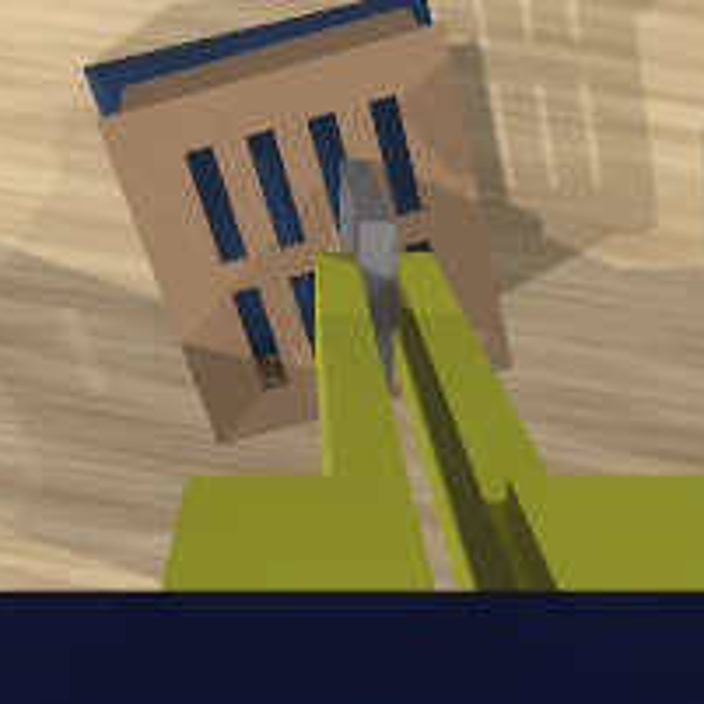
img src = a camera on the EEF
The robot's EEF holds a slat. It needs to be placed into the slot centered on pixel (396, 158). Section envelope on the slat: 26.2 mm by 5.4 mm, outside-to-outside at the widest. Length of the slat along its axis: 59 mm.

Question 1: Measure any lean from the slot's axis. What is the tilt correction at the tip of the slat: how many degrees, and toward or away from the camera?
14° toward the camera
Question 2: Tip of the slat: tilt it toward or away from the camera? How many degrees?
Toward, 14°
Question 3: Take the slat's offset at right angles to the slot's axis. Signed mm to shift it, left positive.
-13 mm
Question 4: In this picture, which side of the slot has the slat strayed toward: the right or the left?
It has strayed toward the left.
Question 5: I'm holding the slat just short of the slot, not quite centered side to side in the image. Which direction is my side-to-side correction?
Rightward.
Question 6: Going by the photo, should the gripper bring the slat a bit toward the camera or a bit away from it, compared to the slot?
A bit toward the camera, 7 mm.
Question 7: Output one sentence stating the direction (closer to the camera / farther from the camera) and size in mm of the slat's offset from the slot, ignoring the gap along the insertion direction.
The slat is 7 mm farther from the camera.
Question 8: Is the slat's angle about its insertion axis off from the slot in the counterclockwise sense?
No.
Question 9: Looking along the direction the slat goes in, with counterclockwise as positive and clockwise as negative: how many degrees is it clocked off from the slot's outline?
-15°
